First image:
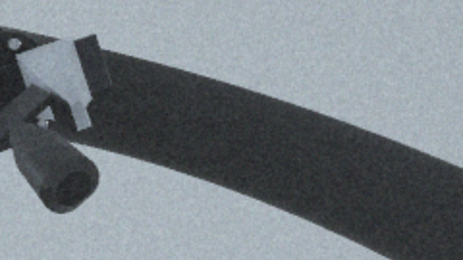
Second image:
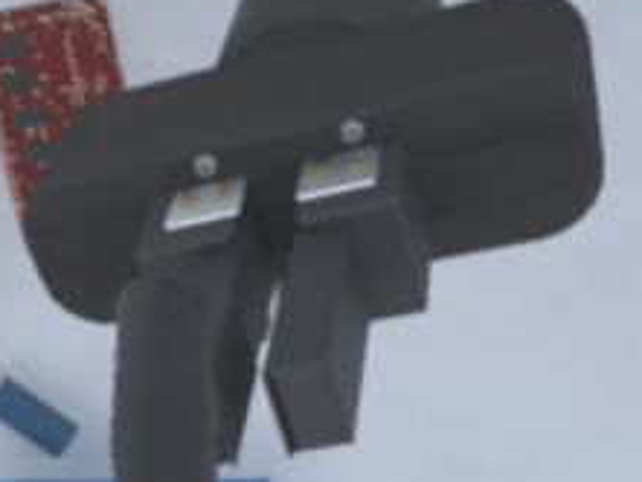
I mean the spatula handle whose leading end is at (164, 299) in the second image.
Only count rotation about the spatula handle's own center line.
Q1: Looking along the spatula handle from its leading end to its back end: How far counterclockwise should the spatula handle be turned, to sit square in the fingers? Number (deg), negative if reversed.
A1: -21.9

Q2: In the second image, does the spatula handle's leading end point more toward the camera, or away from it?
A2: away

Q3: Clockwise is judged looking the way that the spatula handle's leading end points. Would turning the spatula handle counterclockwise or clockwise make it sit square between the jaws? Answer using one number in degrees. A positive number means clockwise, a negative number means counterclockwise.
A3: -21.9
